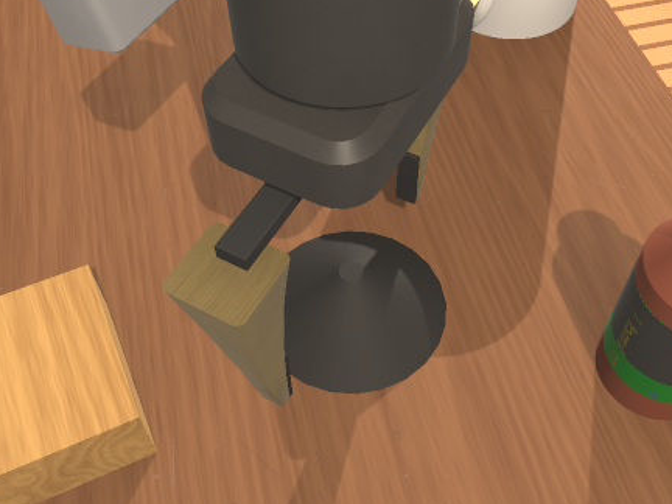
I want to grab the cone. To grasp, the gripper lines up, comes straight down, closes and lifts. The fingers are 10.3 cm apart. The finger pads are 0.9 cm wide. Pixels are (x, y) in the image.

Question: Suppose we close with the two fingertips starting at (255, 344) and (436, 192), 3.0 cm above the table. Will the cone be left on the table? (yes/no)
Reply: yes
